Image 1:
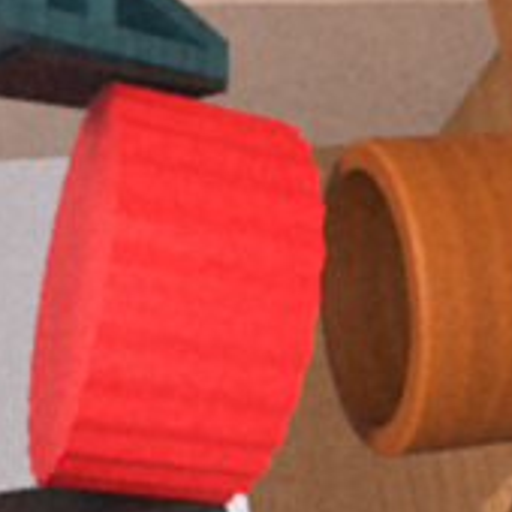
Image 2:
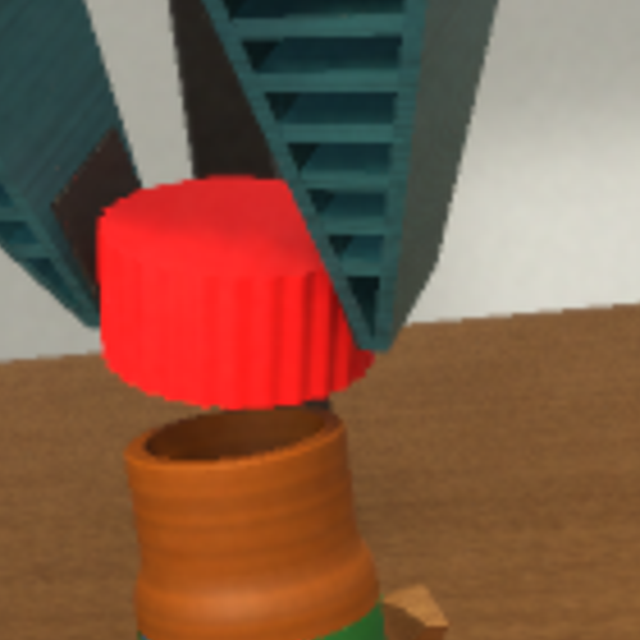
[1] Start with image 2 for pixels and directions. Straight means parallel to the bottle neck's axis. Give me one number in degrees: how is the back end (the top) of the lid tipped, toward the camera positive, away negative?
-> +13°
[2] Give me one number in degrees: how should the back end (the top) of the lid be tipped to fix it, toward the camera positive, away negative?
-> -13°
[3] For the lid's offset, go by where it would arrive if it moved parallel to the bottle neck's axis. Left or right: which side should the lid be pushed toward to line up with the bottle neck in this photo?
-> left
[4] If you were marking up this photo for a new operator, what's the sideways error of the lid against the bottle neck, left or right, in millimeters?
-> Right, 2 mm
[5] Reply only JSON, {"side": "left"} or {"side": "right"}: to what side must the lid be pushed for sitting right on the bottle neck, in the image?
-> {"side": "left"}
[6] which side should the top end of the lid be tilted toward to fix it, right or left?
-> left
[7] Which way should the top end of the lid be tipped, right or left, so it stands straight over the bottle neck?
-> It should be tipped left.
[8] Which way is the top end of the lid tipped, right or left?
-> It's tipped right.
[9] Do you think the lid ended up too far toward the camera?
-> No
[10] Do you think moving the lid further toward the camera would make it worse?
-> No
